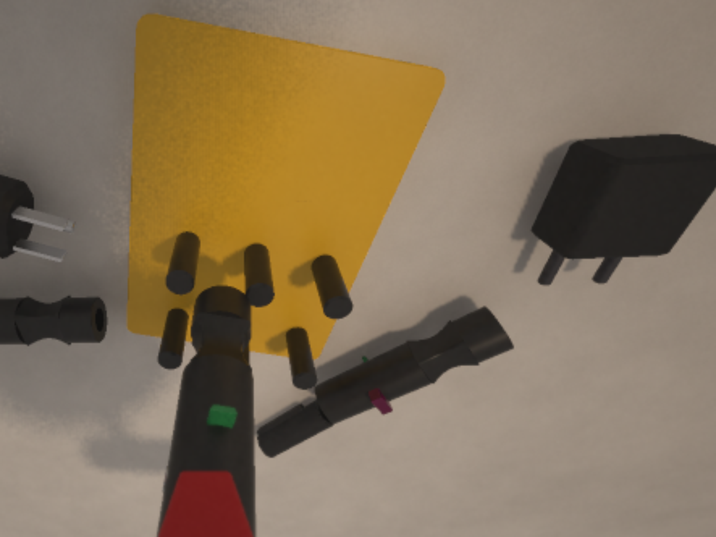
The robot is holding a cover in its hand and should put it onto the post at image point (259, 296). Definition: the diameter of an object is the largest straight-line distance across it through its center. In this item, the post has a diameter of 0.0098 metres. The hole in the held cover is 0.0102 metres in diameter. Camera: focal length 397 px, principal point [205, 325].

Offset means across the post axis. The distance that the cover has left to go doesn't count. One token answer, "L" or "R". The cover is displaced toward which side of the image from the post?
L
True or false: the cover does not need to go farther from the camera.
True
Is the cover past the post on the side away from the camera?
Yes
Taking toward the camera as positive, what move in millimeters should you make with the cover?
3.9 mm
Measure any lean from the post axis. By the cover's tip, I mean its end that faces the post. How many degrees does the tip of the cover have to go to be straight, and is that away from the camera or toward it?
3°, away from the camera
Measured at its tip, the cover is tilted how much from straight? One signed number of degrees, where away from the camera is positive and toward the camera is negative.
-3°
